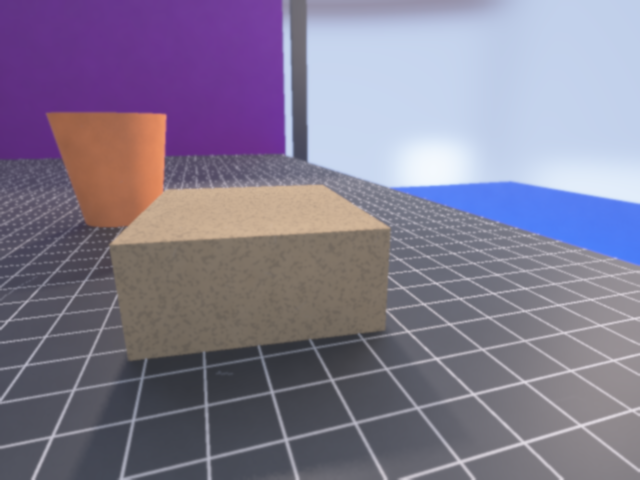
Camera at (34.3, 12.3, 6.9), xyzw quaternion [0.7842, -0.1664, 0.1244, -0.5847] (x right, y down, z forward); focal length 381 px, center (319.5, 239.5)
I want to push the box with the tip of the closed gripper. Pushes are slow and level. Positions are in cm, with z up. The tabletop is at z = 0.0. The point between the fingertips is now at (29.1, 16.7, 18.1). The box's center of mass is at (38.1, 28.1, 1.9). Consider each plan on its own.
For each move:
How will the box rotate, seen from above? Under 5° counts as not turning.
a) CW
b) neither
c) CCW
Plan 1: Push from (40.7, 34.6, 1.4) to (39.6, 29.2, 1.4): a
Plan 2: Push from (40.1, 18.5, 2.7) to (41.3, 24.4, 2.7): c
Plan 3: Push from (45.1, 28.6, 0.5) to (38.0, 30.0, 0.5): c
